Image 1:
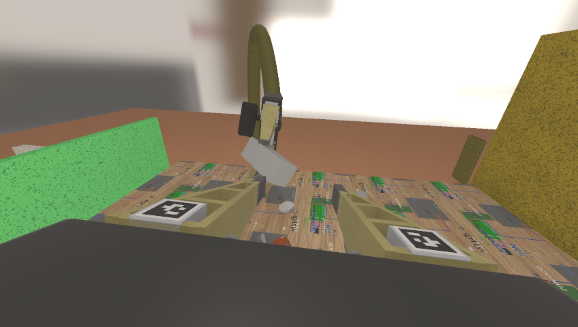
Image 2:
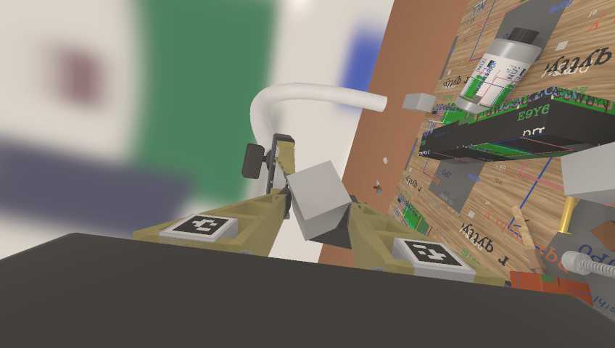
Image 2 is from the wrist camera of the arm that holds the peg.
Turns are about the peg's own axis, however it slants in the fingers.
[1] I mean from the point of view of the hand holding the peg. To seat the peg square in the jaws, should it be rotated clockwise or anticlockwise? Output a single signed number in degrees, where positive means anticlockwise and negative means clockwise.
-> -30
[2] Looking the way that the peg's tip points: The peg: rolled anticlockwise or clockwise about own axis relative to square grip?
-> anticlockwise
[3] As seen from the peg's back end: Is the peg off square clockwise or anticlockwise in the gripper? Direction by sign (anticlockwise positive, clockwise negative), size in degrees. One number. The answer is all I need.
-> 30
